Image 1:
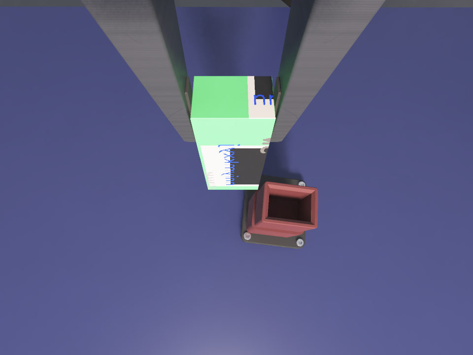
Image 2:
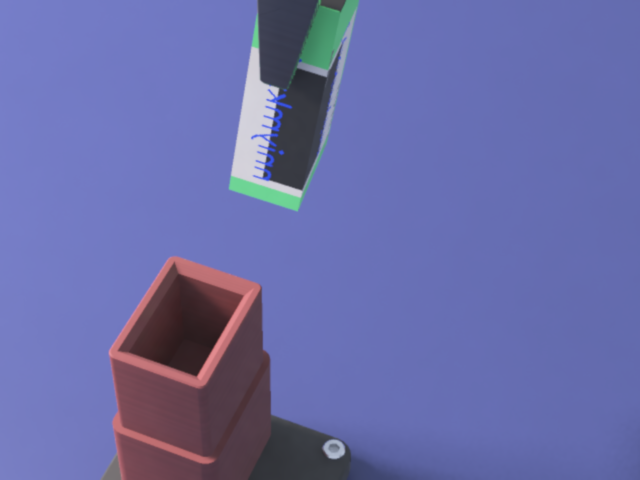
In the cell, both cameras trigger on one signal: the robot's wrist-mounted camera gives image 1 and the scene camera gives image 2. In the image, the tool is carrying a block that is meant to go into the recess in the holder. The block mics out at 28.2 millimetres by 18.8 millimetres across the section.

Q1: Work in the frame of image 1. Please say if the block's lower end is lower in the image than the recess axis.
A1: No
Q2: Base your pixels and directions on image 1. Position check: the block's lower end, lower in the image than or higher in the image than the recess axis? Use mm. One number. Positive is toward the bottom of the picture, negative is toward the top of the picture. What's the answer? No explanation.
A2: -13.0
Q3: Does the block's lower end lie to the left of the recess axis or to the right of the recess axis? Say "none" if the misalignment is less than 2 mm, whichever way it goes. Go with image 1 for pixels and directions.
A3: Left
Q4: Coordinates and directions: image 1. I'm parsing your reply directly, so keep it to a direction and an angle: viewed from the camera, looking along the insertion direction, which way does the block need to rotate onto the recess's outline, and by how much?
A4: clockwise 6.3°
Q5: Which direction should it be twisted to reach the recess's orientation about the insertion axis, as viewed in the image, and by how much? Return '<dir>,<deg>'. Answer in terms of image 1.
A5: clockwise,6.3
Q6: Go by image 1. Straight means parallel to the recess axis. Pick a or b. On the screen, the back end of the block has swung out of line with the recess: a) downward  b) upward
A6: b
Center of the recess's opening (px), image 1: x=290, y=204
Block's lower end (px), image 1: x=232, y=174
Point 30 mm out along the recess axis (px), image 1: x=306, y=194
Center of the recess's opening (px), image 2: x=187, y=318
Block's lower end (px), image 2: x=279, y=166
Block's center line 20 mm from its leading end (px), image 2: x=289, y=110
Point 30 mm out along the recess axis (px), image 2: x=180, y=242
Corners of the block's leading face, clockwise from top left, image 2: x=261, y=123, x=326, y=143, x=297, y=211, x=228, y=189
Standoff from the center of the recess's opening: 21.6 mm
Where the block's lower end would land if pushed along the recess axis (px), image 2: x=279, y=220
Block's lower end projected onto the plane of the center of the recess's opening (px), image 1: x=230, y=184
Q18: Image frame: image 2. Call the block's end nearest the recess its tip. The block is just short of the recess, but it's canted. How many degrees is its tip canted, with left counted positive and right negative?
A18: +8.2°
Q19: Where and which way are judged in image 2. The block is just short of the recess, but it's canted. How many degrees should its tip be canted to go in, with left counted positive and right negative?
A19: -8.2°
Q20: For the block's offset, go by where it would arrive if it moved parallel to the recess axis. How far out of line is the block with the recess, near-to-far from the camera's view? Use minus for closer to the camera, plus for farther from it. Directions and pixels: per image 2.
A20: +33.1 mm
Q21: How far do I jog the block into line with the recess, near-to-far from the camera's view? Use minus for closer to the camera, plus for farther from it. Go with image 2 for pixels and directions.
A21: -33.1 mm
